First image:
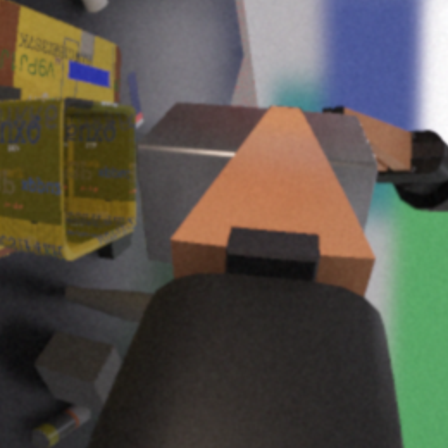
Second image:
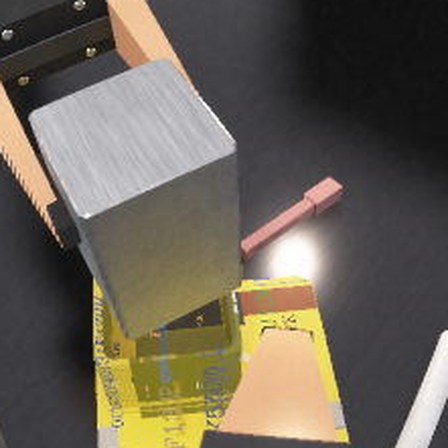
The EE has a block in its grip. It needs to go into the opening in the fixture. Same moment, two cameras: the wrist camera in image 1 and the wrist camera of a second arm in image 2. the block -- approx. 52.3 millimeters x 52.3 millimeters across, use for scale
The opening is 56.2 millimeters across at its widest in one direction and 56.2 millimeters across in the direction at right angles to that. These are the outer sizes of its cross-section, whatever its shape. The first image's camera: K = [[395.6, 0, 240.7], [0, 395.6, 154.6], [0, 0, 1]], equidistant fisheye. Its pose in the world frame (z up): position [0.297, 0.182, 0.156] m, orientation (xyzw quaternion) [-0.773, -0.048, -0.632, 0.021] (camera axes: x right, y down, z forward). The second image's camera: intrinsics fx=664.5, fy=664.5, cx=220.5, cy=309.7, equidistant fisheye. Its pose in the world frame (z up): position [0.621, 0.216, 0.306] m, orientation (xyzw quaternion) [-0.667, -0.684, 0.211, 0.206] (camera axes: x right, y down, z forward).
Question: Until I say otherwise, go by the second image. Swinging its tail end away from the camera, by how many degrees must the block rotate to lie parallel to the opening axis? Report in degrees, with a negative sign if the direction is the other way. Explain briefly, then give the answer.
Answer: If it were straight, the block would be seen about 38° from end-on
It's seen about 33° from end-on
Its tail end leans 38 - 33 = 5° closer to the camera, so its leading end points farther from the camera
So: 5
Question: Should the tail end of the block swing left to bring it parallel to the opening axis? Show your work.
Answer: Leading end at [159, 265]
50 mm back along its center line: [141, 189]
If it were straight, that would be at [148, 179]
The difference has a component of 8.8 px left
At about 2.84 px/mm, that's 8.8 / 2.84 = 3.1 mm
Its tail end leans asin(3.1 / 50) = 4° that way, so its leading end points right
So: No
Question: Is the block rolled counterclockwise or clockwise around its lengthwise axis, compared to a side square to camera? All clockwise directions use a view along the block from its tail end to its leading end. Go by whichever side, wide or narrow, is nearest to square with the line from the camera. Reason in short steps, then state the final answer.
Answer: Across its leading end, its midline runs from [103, 292] to [213, 239]
Square to the camera, that would run from [99, 280] to [218, 251]
So it's rolled about 14° counterclockwise
So: Counterclockwise
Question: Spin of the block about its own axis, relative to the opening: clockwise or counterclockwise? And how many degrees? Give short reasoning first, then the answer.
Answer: Across its leading end, its midline runs from [103, 292] to [213, 239]
Matched to the opening, that would run from [98, 274] to [220, 257]
So it's rolled about 21° counterclockwise
So: 21° counterclockwise
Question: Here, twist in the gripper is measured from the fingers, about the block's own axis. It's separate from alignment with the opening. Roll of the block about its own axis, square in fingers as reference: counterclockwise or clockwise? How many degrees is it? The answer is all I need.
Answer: 0°
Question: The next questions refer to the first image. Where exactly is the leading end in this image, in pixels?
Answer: [162, 177]
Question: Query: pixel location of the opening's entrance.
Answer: [103, 174]
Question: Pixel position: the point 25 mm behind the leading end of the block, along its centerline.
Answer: [219, 182]
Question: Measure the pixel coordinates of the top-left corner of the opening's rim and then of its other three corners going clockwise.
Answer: [66, 106], [132, 113], [133, 223], [69, 251]
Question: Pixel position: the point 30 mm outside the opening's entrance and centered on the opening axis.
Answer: [165, 177]
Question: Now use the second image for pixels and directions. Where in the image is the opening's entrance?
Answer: [163, 298]
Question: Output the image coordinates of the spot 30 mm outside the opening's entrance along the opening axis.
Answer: [158, 256]
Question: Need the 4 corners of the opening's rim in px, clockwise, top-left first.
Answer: [100, 256], [218, 244], [234, 345], [103, 358]
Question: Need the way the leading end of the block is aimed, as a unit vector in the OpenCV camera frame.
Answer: [0.05, 0.48, 0.88]
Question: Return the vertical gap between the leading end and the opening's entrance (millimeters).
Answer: 27.3
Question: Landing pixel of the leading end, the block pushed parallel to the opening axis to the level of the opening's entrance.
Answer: [163, 303]
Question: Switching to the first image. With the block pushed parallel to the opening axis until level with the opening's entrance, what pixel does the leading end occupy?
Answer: [107, 174]
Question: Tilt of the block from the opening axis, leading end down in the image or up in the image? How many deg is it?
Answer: 3° up
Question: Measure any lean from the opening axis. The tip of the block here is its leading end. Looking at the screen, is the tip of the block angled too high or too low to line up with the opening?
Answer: Too high
